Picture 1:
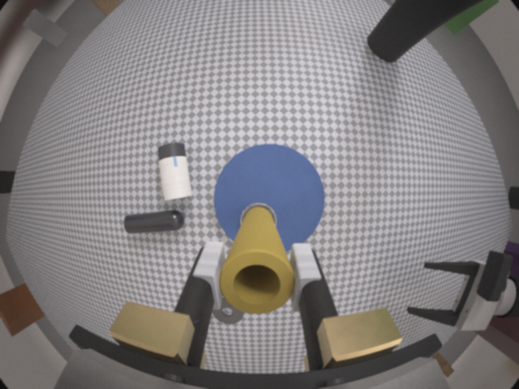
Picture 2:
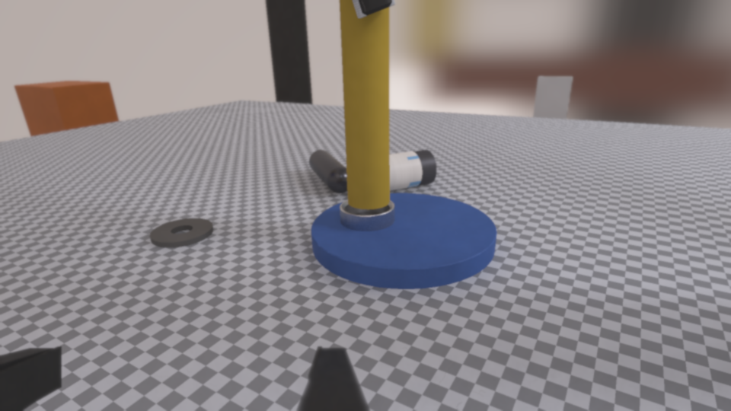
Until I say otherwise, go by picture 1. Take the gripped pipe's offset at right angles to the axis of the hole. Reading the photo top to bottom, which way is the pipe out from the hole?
Toward the top
